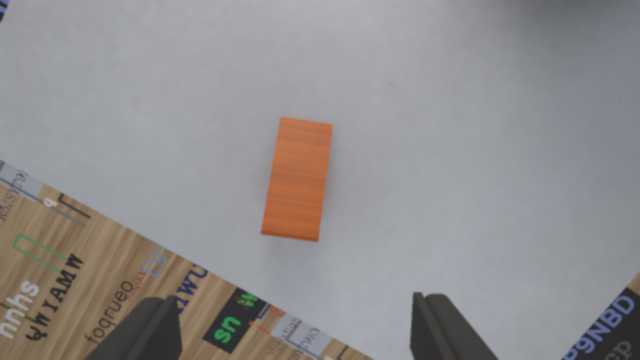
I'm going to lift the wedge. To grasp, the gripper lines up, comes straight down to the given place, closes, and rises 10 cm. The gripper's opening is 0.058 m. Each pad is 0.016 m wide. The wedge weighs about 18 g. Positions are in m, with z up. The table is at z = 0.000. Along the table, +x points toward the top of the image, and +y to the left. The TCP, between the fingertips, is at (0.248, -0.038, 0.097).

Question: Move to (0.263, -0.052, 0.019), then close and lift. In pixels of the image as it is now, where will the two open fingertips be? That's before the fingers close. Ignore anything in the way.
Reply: (268, 183) and (400, 182)

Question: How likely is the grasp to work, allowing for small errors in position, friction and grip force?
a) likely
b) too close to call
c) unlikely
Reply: b

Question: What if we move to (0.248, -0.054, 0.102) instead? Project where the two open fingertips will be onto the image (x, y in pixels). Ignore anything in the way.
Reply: (238, 335) and (480, 332)

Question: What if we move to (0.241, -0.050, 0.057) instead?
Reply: (251, 271) and (413, 269)
